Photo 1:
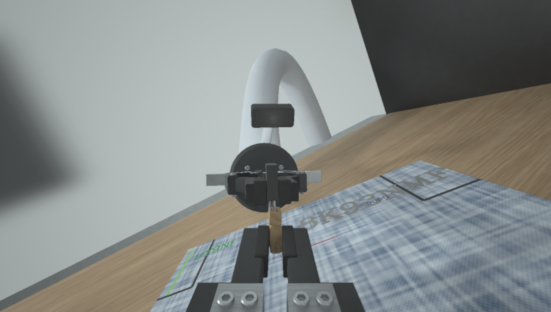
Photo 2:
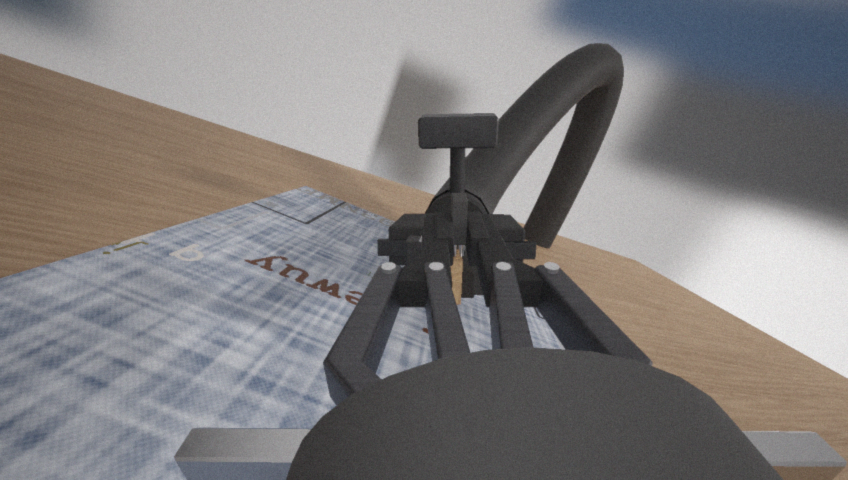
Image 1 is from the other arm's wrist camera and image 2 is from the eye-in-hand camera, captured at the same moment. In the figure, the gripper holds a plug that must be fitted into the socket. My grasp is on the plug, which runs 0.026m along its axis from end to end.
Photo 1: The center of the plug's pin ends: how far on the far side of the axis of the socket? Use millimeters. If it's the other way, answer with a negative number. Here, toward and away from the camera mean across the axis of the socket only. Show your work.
Photo 1: tip at (272, 209), socket at (274, 209)
Photo 2: tip at (457, 252), socket at (454, 255)
Let g be the gap along the axis, d the offset away from photo 1's camera, and s the offset to the right in photo 1
s ≈ -1.4 mm
In photo 1 it looks 0.0 mm out along the axis: 0.96 g + 0.26 d = 0.0
In photo 2 it looks 1.4 mm out along the axis: 0.89 g - 0.46 d = 1.4
Solving: g = 0.5 mm, d = -2.0 mm
Answer: -2.0
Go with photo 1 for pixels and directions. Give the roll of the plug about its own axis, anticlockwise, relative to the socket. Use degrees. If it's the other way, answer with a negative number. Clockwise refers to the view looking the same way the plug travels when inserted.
0
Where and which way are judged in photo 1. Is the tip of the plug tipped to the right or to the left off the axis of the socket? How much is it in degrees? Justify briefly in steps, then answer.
Tip at (272, 209)
20 mm back along its center line: (271, 174)
If it were straight, that would be at (271, 174)
The difference has a component of 0.0 px to the left
At about 1.76 px/mm, that's 0.0 / 1.76 = 0.0 mm
Its rear end leans asin(0.0 / 20) = 0° that way
Answer: 0 deg
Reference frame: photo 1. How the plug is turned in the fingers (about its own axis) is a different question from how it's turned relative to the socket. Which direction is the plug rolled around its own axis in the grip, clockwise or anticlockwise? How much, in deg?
0 deg
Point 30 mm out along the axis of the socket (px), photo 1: (273, 157)
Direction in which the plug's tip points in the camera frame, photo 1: [0.02, 1.00, 0.04]
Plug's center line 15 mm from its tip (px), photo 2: (458, 221)
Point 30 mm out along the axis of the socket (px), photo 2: (456, 190)
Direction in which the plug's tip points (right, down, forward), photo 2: [0.01, 0.91, 0.42]
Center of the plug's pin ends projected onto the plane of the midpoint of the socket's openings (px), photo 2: (457, 253)
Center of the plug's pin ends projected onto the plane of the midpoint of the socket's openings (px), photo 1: (272, 210)
